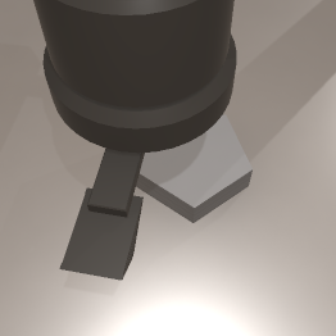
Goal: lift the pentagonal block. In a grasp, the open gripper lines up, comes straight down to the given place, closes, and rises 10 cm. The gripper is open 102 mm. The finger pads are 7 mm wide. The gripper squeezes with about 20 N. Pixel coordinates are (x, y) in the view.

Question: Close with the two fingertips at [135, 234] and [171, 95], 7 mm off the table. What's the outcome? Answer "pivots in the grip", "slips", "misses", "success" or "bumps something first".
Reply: success
